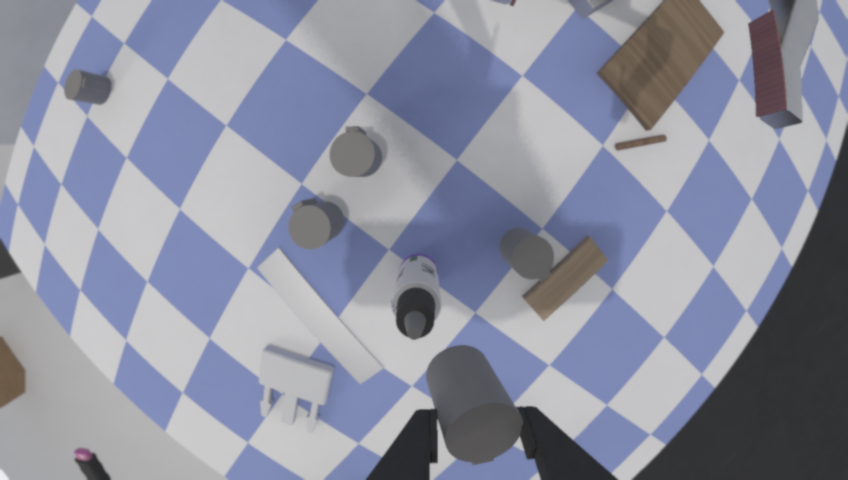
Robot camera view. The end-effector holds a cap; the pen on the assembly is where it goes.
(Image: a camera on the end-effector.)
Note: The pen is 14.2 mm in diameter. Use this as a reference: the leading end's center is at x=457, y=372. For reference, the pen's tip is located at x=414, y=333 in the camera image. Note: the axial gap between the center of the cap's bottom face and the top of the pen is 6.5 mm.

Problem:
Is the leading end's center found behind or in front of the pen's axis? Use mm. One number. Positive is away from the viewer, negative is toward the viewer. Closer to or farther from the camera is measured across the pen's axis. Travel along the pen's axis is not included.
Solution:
10.8
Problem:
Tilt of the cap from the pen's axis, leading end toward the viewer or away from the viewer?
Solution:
Toward
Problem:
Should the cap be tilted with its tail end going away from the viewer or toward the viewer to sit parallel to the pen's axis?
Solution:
Toward
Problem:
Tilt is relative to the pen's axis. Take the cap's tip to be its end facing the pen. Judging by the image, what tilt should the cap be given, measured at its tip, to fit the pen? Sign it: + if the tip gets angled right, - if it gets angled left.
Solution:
8.5°
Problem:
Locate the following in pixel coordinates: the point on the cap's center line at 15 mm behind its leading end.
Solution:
x=470, y=401
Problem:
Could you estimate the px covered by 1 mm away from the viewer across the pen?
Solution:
3.0
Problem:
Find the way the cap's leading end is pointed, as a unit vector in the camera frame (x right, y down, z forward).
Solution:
[-0.15, -0.21, 0.97]
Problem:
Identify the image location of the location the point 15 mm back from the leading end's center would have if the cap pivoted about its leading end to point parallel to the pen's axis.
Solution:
x=461, y=399
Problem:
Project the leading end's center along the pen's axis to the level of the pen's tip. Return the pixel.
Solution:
x=455, y=362
